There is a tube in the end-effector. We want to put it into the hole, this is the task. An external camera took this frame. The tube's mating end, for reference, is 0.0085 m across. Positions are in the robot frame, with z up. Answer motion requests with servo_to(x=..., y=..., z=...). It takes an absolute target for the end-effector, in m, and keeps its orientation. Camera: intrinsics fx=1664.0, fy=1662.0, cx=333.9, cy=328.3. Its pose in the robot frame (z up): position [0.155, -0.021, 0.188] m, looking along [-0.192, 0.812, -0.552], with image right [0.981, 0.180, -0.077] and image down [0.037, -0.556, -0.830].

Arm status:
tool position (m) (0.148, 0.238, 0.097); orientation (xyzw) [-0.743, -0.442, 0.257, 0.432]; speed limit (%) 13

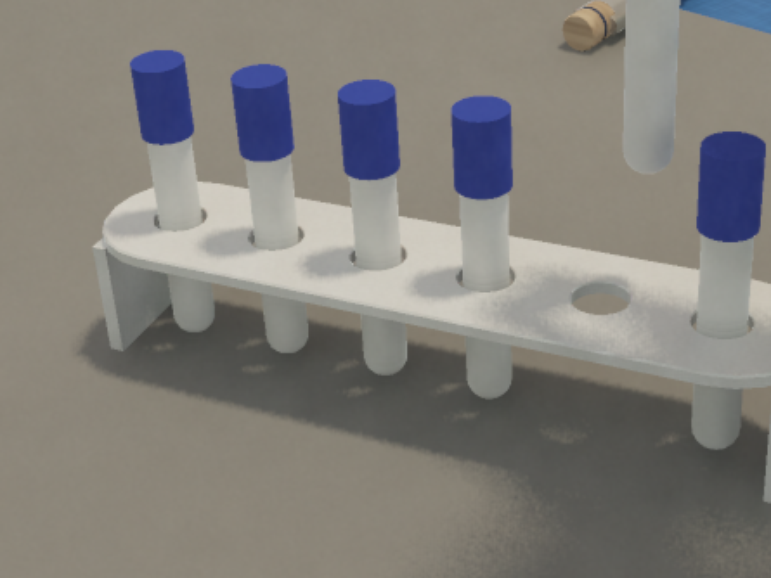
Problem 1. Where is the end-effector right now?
(0.148, 0.238, 0.097)

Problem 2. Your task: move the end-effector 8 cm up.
servo_to(x=0.148, y=0.238, z=0.177)

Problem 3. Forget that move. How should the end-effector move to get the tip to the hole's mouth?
servo_to(x=0.141, y=0.232, z=0.075)

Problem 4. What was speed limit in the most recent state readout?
13%
